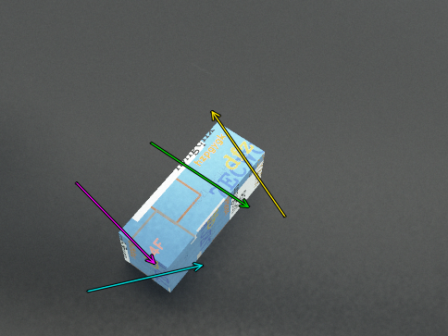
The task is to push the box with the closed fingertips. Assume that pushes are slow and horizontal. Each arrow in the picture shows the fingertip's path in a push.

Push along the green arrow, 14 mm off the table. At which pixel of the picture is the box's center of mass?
(194, 206)

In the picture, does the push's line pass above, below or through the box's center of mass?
Above it

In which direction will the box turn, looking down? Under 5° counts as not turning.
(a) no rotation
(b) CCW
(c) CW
c
